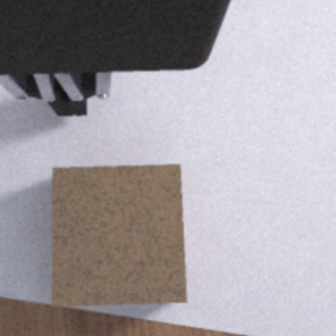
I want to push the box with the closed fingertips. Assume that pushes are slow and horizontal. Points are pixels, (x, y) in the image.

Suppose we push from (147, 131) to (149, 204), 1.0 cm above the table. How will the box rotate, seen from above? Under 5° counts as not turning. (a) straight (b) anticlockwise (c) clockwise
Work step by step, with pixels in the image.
In the image, it goes mostly down.
The center of mass is at (118, 234).
The push's line passes right of the center of mass.
Pushing down, right of the center of mass, turns it clockwise.
Answer: c
